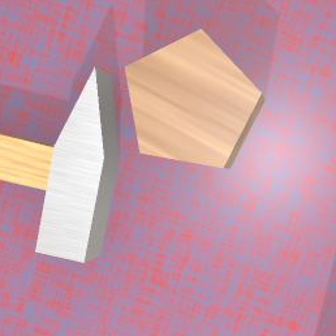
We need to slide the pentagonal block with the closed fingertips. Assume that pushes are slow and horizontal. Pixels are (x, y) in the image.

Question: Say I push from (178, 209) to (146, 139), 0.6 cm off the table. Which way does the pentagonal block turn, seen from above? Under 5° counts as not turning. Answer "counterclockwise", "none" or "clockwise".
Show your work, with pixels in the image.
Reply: In the image, it goes mostly up.
The center of mass is at (195, 106).
The push's line passes left of the center of mass.
Pushing up, left of the center of mass, turns it clockwise.
Answer: clockwise
